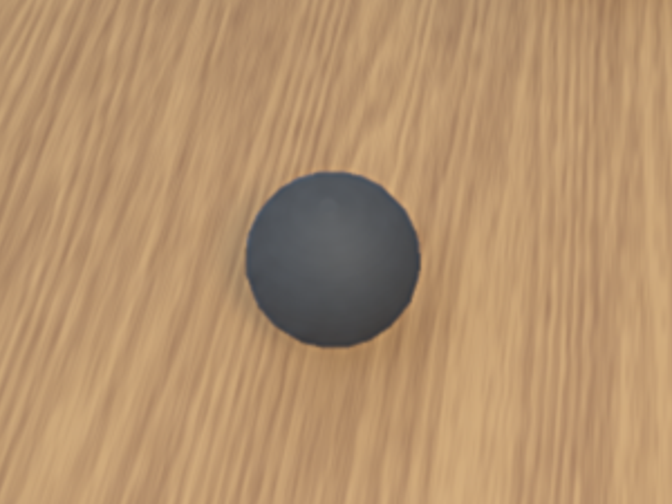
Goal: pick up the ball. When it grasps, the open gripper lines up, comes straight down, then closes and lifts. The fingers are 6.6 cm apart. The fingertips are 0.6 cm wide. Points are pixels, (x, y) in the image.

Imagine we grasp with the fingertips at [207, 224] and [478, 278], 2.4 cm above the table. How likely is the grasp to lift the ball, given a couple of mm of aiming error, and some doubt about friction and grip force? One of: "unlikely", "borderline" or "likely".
likely
